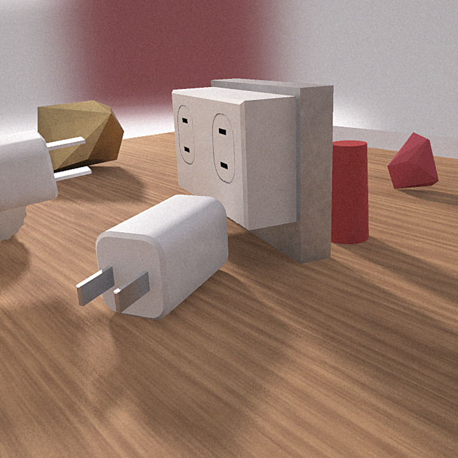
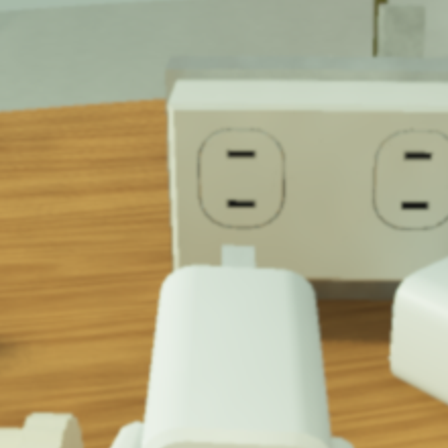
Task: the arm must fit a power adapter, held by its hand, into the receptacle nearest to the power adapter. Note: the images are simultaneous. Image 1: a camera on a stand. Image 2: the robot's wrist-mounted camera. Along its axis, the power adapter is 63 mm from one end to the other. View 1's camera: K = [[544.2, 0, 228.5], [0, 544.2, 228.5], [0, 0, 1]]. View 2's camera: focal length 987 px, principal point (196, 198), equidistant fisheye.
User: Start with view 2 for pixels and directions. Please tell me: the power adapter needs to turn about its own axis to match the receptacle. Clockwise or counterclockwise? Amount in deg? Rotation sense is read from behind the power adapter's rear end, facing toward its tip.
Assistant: 4 degrees counterclockwise
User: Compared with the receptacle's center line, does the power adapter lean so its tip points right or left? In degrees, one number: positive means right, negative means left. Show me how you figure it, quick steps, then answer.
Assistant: Tip at (236, 275)
30 mm back along its center line: (236, 366)
If it were straight, that would be at (228, 354)
The difference has a component of 9.3 px right
At about 5.79 px/mm, that's 9.3 / 5.79 = 1.6 mm
Its rear end leans asin(1.6 / 30) = 3° that way, so its tip points left
Answer: -3
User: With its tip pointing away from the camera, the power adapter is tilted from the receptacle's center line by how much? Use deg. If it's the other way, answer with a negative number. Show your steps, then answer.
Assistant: If it were straight, the power adapter would be seen about 27° from end-on
It's seen about 32° from end-on
Its rear end leans 32 - 27 = 5° farther from the camera, so its tip points closer to the camera
Answer: -5
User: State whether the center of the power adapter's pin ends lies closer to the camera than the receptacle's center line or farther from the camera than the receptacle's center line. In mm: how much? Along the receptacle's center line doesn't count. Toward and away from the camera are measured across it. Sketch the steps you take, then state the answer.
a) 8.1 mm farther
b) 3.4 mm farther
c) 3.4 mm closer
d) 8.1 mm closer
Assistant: View 2: tip at (236, 275), receptacle at (241, 179)
View 1: tip at (87, 154), receptacle at (185, 135)
Let g be the gap along the axis, d the offset away from view 2's camera, and s the offset to the right in view 2
s ≈ 1.2 mm
In view 2 it looks 19.2 mm out along the axis: 0.37 g + 0.93 d - 0.01 s = 19.2
In view 1 it looks 41.2 mm out along the axis: 0.95 g + 0.08 d - 0.31 s = 41.2
Solving: g = 43.5 mm, d = 3.4 mm
Answer: b
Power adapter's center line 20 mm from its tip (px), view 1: (37, 165)
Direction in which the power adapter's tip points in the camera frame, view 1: [0.89, -0.26, 0.38]
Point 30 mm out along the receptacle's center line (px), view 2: (235, 231)
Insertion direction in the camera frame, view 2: [0.08, -0.38, 0.92]
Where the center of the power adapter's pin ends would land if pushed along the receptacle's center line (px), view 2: (244, 193)
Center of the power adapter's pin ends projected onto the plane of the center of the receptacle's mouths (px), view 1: (187, 143)
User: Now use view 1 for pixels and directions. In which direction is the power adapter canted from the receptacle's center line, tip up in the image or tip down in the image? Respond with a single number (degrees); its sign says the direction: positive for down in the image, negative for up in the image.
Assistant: -5
